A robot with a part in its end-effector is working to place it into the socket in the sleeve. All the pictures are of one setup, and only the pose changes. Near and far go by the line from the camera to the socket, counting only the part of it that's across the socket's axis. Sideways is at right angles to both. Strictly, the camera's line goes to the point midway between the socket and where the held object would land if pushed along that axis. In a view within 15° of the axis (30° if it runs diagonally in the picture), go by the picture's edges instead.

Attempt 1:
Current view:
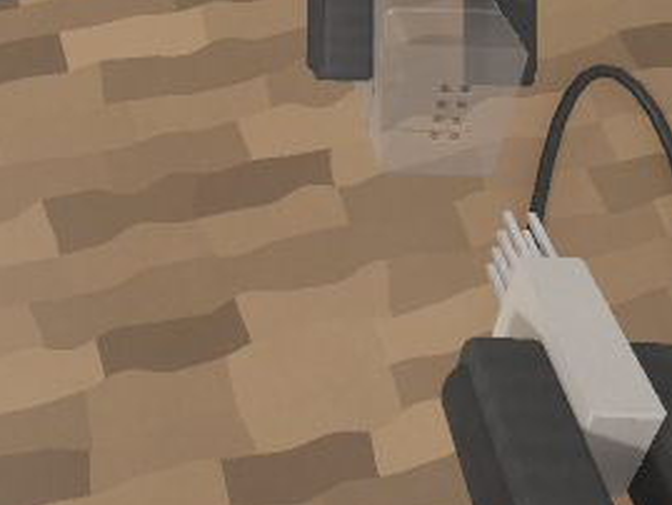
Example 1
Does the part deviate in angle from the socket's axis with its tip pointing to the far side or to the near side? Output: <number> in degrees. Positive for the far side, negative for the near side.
0
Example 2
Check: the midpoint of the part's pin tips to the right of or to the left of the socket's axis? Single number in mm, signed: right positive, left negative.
0
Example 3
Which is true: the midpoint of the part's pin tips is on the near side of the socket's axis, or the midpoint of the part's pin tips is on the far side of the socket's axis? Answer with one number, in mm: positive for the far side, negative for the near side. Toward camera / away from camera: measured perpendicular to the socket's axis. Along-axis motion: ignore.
0
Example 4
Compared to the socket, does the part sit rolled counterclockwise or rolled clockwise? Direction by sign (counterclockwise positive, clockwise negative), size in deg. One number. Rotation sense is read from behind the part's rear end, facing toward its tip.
0
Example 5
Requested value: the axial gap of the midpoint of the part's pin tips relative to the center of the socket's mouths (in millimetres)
23

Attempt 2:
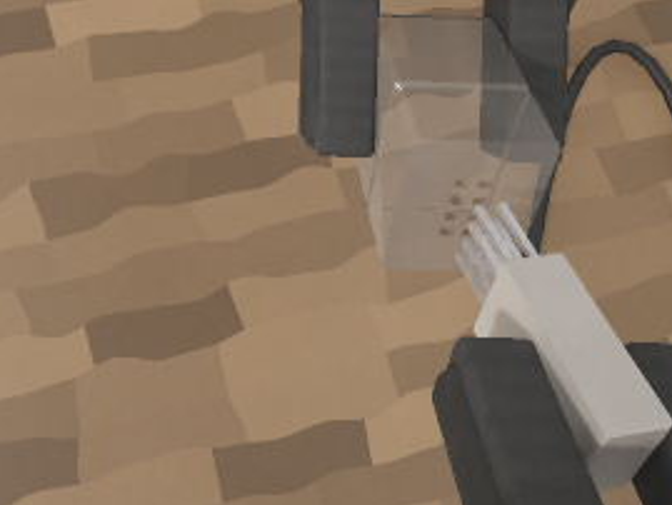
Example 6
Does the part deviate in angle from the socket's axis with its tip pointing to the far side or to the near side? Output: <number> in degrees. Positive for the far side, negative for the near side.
-7
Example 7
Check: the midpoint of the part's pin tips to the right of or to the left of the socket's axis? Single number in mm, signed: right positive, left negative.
1
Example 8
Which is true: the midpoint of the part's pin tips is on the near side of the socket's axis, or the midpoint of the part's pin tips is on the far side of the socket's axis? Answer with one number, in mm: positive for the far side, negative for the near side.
-1
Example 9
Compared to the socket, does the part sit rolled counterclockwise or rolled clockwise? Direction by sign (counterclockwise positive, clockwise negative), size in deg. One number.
0
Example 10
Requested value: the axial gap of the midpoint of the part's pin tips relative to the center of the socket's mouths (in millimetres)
4

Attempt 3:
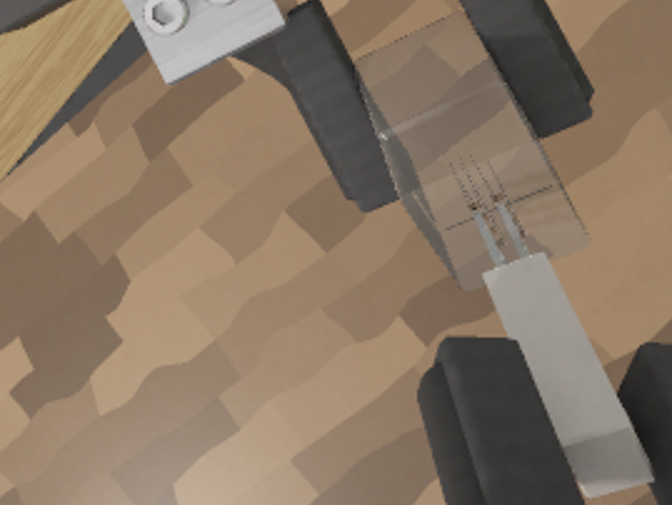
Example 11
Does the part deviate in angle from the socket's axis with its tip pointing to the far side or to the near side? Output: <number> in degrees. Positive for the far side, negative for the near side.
0
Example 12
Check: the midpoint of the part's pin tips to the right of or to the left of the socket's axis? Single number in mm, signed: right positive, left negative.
0
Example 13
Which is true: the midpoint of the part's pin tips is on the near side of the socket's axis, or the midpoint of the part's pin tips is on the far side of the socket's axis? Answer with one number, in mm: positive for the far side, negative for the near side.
-3
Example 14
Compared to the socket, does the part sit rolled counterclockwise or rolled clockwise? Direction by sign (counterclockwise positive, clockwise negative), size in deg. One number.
-2
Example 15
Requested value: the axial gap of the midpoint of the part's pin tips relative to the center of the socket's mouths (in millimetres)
3

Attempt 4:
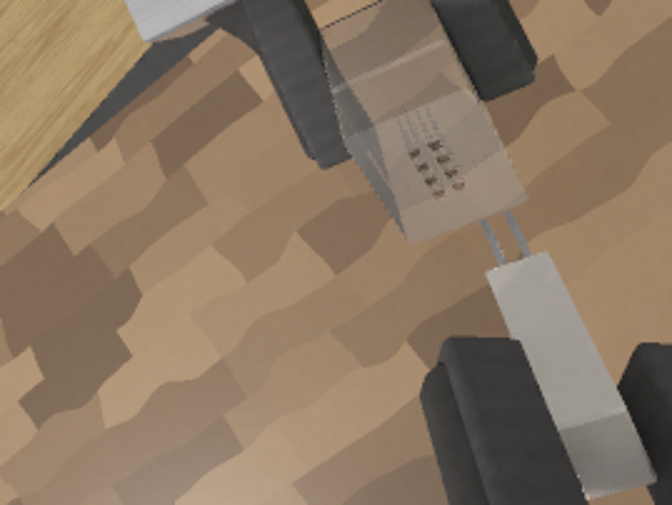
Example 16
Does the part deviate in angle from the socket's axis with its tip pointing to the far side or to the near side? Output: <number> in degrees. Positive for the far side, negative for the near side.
3
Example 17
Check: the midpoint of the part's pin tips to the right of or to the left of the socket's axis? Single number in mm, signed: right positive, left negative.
4
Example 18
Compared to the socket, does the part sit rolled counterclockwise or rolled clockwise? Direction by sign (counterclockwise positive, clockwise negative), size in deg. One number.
-3
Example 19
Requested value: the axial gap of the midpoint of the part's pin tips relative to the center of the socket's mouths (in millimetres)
12
